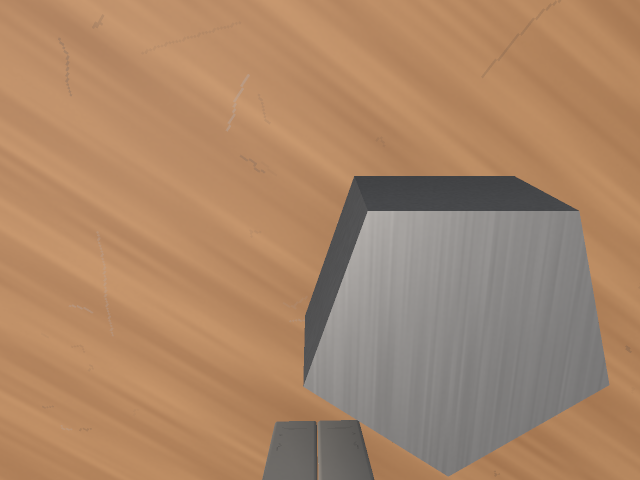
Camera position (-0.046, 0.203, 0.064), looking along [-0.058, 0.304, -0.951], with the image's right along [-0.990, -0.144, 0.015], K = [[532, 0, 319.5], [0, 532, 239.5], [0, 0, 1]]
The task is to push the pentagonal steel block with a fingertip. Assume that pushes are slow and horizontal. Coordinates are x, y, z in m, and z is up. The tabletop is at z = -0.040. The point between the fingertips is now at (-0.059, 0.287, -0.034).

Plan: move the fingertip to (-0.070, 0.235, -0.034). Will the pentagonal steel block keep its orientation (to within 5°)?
No.

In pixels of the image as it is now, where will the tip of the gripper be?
(413, 258)

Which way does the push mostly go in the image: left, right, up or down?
up

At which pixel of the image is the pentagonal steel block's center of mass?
(442, 306)
